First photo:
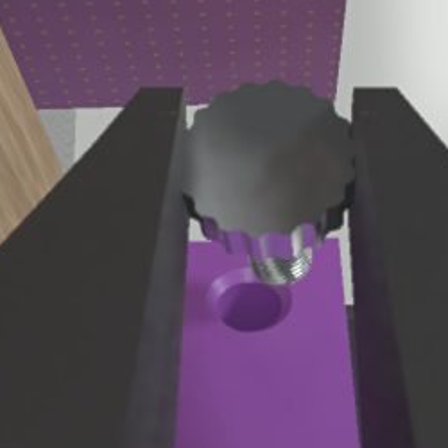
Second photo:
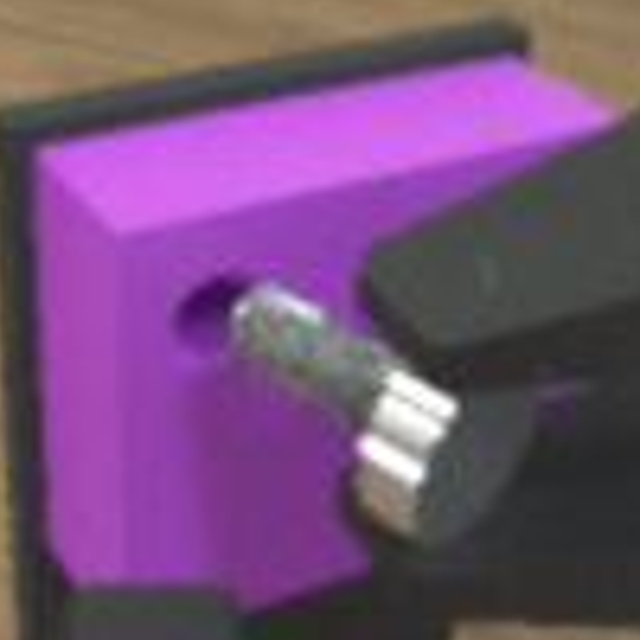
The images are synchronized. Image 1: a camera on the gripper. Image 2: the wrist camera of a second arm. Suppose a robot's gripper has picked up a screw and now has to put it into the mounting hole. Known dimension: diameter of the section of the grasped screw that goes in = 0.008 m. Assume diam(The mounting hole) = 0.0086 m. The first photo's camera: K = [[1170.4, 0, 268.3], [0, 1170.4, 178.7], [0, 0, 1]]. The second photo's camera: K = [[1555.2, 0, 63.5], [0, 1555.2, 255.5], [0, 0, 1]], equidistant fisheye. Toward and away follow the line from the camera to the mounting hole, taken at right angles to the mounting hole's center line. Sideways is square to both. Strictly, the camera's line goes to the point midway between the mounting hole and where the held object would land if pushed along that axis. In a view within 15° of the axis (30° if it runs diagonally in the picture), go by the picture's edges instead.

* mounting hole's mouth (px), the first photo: [249, 299]
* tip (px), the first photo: [280, 258]
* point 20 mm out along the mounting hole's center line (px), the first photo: [244, 185]
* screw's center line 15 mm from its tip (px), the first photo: [273, 203]
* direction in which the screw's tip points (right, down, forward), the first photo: [0.07, 0.48, 0.88]
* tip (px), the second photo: [255, 321]
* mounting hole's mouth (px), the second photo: [219, 323]
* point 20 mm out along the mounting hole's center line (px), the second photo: [324, 428]
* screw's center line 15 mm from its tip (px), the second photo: [381, 392]
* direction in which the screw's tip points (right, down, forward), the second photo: [-0.67, -0.39, 0.64]
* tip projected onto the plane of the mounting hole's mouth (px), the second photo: [219, 286]
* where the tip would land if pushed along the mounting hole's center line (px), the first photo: [281, 297]
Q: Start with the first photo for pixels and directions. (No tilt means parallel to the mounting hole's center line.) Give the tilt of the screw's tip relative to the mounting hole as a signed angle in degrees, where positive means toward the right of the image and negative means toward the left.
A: +3°
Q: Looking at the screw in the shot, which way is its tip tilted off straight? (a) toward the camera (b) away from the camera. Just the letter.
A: b
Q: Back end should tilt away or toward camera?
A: away
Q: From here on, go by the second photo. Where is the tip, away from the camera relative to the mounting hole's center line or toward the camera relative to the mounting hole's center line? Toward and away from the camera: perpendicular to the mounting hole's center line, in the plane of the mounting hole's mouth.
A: toward
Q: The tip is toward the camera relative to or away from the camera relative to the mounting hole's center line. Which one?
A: toward
